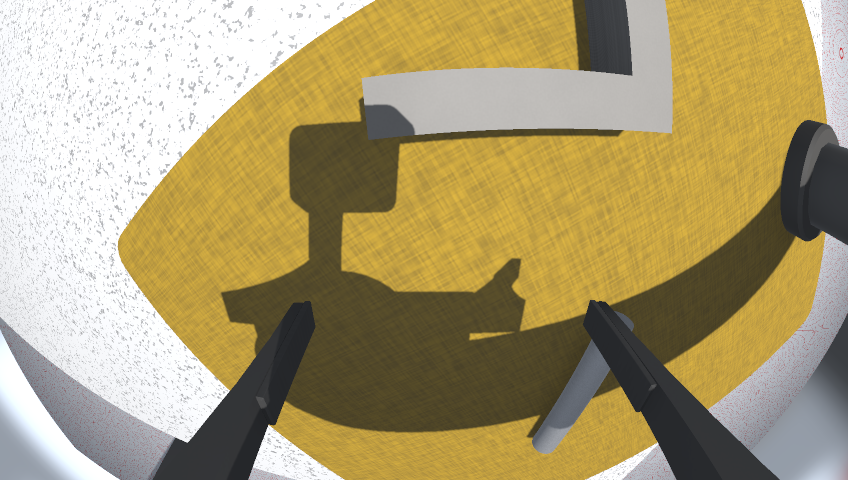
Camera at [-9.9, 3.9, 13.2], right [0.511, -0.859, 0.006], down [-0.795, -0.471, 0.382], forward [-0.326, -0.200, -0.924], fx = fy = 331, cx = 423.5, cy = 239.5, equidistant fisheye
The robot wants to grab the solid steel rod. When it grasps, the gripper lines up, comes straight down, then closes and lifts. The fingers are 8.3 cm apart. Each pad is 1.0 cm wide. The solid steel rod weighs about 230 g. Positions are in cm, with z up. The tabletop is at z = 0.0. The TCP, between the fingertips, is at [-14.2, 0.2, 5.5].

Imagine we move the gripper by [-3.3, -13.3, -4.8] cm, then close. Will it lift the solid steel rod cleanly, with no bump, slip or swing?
Yes
